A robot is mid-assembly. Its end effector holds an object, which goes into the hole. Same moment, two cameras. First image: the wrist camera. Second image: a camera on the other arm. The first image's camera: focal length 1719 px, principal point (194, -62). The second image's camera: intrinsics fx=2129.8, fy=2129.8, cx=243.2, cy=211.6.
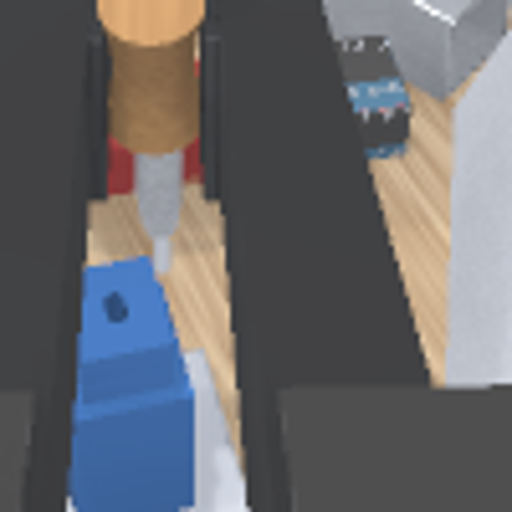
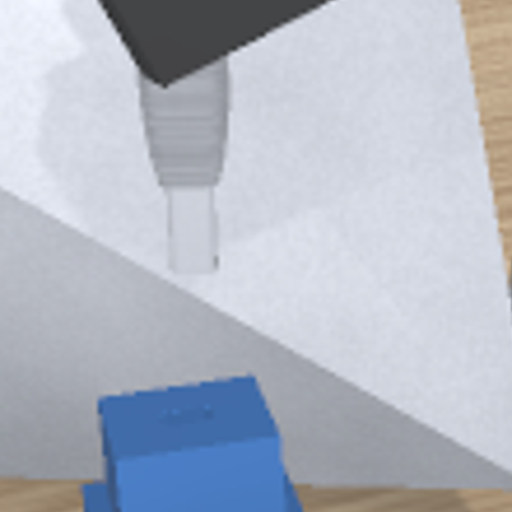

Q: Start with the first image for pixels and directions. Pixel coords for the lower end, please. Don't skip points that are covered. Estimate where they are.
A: (162, 261)
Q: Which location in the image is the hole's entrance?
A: (116, 307)
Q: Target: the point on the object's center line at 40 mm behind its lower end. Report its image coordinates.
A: (152, 26)
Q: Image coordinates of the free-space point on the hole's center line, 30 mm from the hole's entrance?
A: (109, 144)
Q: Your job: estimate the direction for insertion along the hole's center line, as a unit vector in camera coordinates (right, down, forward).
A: [-0.01, 0.74, 0.67]
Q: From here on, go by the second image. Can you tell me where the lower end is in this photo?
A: (194, 269)
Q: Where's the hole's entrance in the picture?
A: (186, 416)
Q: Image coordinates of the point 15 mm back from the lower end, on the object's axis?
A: (184, 98)
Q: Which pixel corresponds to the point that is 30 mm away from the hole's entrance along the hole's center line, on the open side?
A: (155, 67)
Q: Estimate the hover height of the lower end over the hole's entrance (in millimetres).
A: 11 mm
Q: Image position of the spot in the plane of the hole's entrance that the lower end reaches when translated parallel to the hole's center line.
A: (204, 384)
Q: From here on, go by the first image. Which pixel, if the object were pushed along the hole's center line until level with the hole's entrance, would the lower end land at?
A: (162, 314)
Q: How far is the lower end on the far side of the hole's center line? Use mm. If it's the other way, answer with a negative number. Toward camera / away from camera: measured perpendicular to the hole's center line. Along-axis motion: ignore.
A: -1
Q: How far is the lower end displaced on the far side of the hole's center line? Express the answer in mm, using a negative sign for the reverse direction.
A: -1
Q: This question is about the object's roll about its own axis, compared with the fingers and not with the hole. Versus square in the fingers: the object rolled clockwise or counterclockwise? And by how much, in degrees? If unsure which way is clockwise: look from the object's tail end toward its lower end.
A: Hard to tell from this view: probably between 23° clockwise and 14° counterclockwise. I'd look again from closer, or from another side.
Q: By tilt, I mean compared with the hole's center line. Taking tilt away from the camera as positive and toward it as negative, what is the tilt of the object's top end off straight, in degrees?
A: -2°
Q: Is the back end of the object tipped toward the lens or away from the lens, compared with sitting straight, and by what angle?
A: Toward the lens, 2°
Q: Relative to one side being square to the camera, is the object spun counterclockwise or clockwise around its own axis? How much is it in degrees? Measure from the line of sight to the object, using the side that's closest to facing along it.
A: Hard to tell from this view: probably between 23° clockwise and 22° counterclockwise. A closer look or another angle would help.
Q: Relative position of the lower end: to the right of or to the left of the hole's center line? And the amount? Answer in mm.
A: right, 6 mm
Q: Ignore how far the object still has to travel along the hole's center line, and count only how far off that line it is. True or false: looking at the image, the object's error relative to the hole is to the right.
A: True
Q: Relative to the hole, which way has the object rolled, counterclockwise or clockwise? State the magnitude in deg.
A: Can't tell exactly from this view: probably between 31° clockwise and 6° counterclockwise. A closer look or another angle would help.
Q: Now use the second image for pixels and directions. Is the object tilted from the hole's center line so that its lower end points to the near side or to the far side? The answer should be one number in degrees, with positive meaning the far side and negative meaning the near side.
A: 1
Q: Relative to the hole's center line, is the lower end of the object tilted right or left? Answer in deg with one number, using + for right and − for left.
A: -2
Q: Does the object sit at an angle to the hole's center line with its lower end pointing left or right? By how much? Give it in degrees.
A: left, 2°
